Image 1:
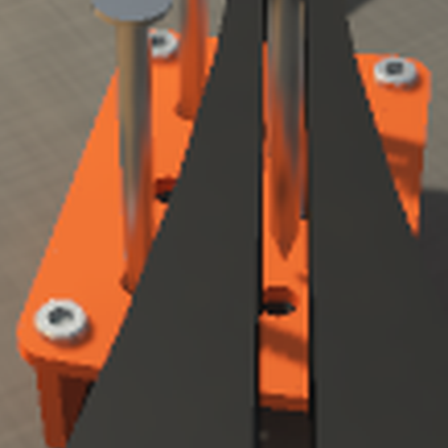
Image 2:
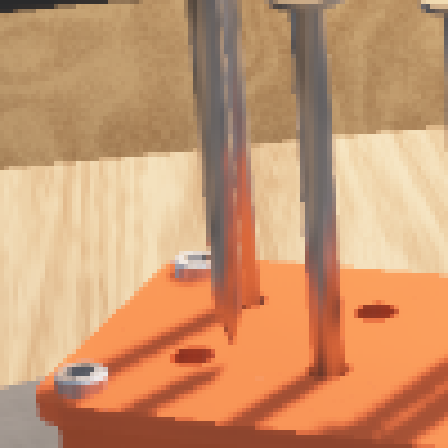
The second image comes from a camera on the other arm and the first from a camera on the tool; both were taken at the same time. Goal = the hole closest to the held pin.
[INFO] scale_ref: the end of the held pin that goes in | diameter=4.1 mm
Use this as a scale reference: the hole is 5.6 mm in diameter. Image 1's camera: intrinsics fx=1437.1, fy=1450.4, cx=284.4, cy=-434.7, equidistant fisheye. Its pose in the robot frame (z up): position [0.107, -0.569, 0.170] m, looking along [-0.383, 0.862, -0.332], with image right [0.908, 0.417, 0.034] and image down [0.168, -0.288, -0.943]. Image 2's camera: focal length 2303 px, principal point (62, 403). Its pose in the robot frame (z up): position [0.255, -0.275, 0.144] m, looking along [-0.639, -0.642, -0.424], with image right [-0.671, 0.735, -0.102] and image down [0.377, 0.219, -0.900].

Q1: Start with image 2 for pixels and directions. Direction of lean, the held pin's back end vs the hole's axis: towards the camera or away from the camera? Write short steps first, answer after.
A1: If it were straight, the held pin would be seen about 66° from end-on
It's seen about 68° from end-on
Its back end leans 68 - 66 = 2° away from the camera, so its leading end points towards the camera
Answer: away
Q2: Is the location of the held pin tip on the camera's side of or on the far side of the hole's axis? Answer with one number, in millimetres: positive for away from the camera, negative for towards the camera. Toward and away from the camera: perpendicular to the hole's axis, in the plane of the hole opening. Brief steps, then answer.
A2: Image 2: leading end at (232, 343), hole at (192, 356)
Image 1: leading end at (284, 258), hole at (278, 300)
Let g be the gap along the axis, d the offset away from image 2's camera, and s the offset to the right in image 2
s ≈ 5.1 mm
In image 2 it looks 1.1 mm out along the axis: 0.91 g + 0.41 d = 1.1
In image 1 it looks 0.6 mm across the axis (right is positive): -0.95 d - 0.31 s = 0.6
Solving: g = 2.2 mm, d = -2.3 mm
Answer: -2.3
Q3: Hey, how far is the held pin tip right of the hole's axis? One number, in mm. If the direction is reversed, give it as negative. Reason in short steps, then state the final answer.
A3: Leading end at (232, 343), hole at (192, 356)
Gap along the axis ≈ 2.3 mm
Pushed straight in, it lands at (233, 360)
Its miss has a component of 40.4 px right
Scale that way ≈ 7.99 px/mm
Offset = 40.4 / 7.99 = 5.1 mm
Answer: +5.1
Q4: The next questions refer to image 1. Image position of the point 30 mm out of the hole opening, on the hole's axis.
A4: (286, 132)
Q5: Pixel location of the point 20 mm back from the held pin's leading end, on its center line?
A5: (284, 151)
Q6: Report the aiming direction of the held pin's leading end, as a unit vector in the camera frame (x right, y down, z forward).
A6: [0.00, 0.94, 0.35]
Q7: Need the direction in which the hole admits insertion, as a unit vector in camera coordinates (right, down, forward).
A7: [-0.03, 0.94, 0.33]
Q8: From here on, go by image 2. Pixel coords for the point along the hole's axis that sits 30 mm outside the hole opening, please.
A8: (173, 129)
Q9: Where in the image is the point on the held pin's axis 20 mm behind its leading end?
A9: (219, 190)
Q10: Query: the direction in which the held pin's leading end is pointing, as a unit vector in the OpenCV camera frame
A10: [0.11, 0.91, 0.39]
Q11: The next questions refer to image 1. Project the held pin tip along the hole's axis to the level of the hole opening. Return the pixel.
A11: (284, 270)
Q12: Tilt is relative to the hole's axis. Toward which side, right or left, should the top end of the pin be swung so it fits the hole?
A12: right
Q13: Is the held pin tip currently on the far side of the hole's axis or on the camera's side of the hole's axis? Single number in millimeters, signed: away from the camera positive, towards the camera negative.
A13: +5.5
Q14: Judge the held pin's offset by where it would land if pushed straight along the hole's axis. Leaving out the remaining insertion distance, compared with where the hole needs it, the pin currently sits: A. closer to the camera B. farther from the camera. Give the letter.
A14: B
